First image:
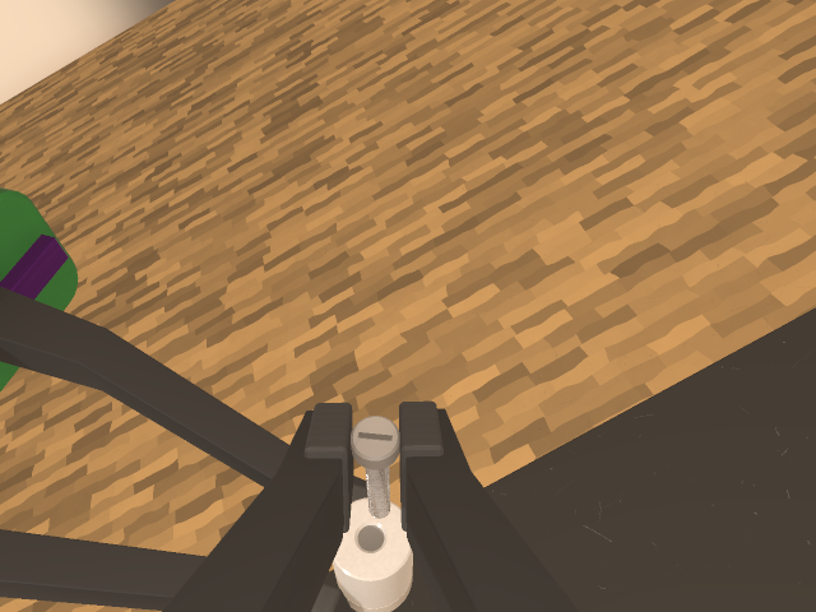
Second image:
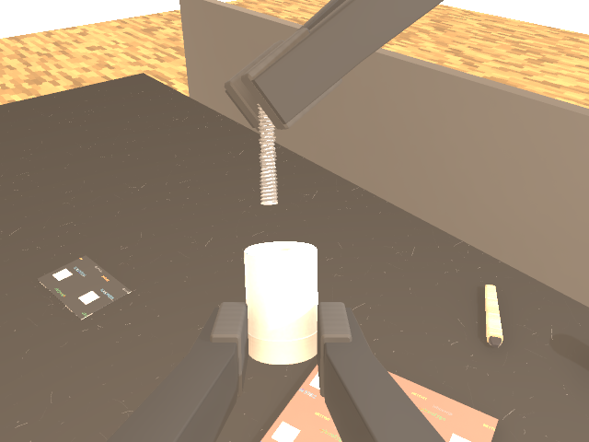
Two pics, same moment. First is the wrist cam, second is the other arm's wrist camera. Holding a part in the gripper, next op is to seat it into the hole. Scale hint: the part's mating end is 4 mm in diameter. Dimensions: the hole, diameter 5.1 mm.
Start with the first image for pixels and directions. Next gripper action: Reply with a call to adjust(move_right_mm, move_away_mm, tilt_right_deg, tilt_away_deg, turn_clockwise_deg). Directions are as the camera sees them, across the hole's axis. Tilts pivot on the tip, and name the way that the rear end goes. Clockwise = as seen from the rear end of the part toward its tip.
adjust(-2.1, -1.4, 0, 0, 0)
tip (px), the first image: [379, 508]
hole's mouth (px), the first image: [370, 537]
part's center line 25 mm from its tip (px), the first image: [375, 446]
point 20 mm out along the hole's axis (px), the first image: [366, 495]
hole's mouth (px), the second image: [280, 248]
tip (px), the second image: [269, 203]
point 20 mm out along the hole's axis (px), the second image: [277, 157]
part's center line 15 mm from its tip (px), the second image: [267, 135]
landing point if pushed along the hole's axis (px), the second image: [270, 247]
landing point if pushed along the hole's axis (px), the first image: [381, 528]
